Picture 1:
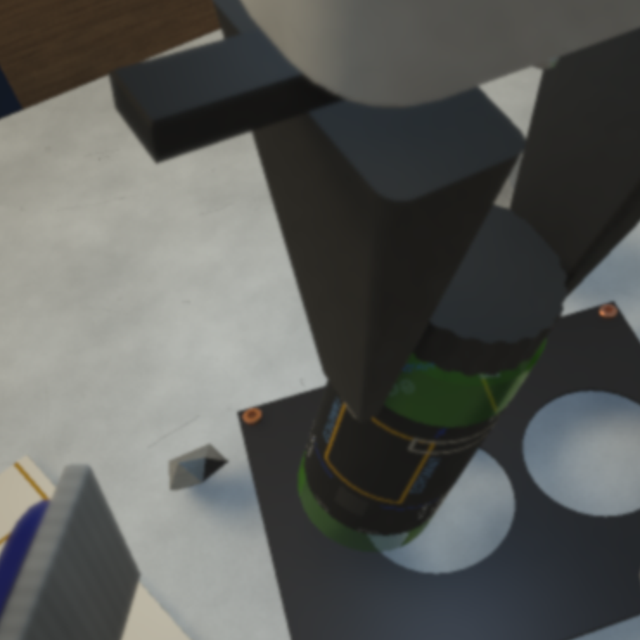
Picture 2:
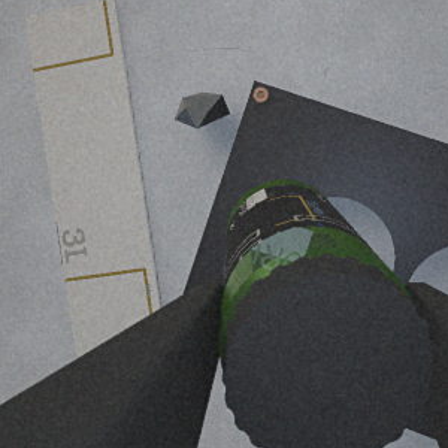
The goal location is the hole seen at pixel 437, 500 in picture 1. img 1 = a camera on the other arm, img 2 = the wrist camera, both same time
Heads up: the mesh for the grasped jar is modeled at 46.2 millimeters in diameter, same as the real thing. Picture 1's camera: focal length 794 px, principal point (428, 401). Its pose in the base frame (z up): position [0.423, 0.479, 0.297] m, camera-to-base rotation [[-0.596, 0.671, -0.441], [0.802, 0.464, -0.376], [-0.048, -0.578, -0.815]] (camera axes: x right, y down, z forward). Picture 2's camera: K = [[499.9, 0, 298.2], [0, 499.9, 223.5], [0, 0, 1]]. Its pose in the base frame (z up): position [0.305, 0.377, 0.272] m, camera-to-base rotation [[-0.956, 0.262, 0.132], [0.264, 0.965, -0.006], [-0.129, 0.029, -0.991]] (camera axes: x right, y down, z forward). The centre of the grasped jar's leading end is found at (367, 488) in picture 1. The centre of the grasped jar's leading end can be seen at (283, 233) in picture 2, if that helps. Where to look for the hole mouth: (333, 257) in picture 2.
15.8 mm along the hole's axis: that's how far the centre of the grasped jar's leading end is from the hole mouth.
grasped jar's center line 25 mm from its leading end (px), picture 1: (385, 451)
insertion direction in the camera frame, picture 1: [0.05, 0.58, 0.81]
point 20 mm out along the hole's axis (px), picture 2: (330, 262)
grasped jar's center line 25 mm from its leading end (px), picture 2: (289, 251)
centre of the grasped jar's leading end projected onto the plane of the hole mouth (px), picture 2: (288, 232)
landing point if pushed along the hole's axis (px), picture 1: (372, 510)

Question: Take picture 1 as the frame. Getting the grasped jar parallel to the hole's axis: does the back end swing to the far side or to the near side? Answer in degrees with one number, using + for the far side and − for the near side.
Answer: 4

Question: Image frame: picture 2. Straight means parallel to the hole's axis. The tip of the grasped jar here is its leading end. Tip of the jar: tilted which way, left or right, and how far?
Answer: 14° to the left

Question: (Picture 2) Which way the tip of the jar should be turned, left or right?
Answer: It should be turned to the right.
